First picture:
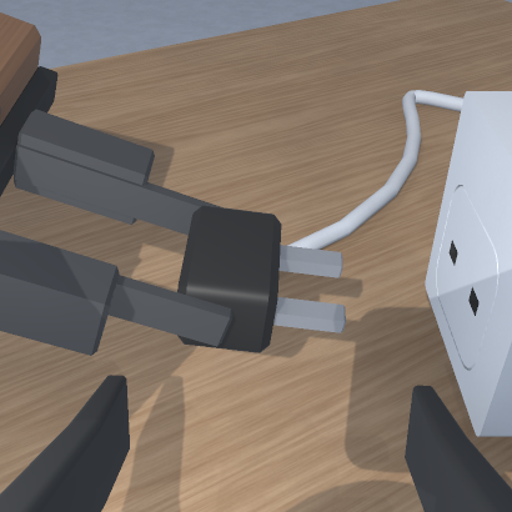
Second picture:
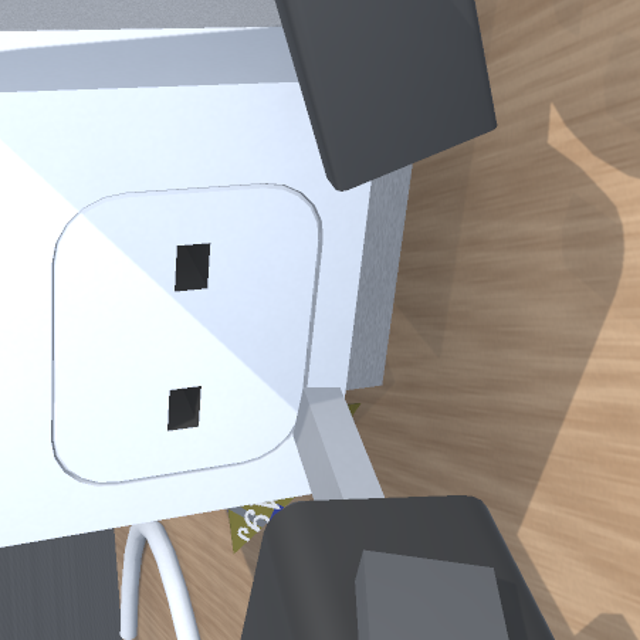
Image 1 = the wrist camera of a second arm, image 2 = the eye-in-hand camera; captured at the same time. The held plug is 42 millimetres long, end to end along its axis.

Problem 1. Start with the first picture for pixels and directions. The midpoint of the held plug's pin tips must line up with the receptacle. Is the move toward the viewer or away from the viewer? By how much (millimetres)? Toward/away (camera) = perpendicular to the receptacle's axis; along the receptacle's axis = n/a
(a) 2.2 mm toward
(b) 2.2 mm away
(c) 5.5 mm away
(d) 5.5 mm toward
a
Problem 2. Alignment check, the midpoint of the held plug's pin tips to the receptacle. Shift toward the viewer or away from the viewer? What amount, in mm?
2.2 mm toward
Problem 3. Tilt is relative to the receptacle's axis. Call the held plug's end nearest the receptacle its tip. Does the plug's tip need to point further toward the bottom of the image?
No
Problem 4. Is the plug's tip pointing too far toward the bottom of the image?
Yes
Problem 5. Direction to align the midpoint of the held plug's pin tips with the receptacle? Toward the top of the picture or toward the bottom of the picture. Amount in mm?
3.7 mm up
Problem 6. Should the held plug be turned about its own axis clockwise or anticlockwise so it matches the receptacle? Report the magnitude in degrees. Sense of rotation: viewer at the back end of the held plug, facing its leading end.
4.0° anticlockwise
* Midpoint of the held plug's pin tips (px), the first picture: (342, 291)
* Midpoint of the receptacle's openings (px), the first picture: (463, 276)
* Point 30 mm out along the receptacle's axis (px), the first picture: (348, 277)
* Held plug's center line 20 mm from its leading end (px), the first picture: (267, 282)
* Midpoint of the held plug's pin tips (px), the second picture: (296, 487)
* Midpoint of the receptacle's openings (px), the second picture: (188, 340)
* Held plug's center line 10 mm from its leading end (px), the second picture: (319, 559)
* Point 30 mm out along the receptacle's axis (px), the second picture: (256, 489)
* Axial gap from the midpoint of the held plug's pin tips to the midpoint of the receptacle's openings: 31.2 mm
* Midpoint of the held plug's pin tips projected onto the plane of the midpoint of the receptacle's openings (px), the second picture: (219, 334)
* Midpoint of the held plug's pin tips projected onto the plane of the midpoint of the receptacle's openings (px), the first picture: (460, 290)
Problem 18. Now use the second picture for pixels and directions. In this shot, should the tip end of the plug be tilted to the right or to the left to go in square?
It should be tilted to the left.
